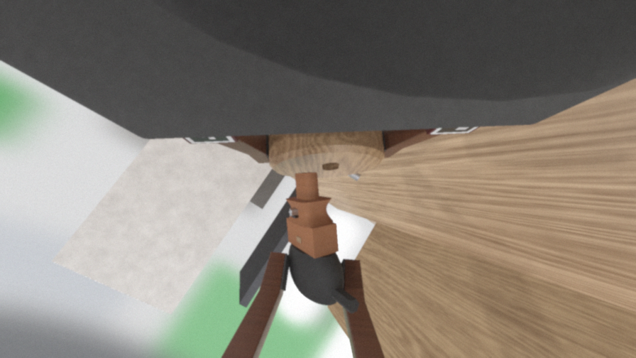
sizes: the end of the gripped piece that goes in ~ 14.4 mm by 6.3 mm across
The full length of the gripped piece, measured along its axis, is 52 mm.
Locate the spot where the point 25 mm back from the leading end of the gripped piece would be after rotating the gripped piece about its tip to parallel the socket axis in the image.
(308, 231)
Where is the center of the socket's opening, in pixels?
(330, 166)
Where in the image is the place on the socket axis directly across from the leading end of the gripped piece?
(331, 177)
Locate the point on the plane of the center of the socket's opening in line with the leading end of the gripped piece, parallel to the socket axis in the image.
(305, 160)
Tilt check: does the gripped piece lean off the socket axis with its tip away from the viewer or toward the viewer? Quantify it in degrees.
14 degrees toward
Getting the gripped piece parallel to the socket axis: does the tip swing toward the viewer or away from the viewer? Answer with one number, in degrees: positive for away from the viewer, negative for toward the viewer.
14
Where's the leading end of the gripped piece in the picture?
(305, 172)
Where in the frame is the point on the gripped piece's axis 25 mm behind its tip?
(310, 229)
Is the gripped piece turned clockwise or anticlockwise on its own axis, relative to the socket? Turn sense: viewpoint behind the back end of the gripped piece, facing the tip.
clockwise
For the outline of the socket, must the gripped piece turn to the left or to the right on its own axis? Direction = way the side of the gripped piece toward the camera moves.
left
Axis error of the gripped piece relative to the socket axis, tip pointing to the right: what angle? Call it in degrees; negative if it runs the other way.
-1
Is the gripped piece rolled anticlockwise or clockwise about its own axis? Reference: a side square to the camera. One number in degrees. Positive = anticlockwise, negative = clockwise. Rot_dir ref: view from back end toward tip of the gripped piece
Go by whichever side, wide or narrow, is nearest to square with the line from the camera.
-26
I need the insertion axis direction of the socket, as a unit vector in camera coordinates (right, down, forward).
[-0.06, -0.98, 0.19]
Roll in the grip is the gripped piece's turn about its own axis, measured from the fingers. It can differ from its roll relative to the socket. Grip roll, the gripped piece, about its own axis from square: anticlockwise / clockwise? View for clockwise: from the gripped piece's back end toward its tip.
clockwise
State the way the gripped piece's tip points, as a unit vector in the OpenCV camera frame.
[-0.08, -1.00, -0.05]
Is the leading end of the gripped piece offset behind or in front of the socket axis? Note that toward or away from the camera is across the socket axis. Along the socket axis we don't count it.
in front
